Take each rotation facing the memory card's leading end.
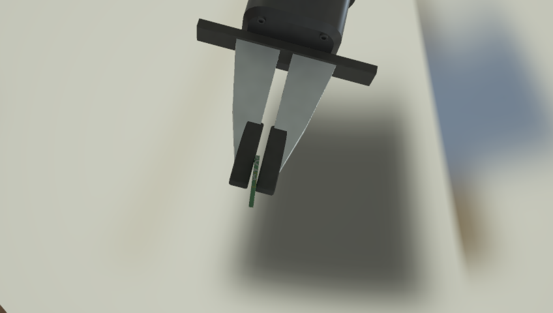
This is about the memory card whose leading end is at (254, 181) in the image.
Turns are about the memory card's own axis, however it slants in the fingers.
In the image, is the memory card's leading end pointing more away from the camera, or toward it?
Toward
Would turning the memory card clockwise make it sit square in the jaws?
Yes
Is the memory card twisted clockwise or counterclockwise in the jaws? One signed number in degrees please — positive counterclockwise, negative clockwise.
7.2
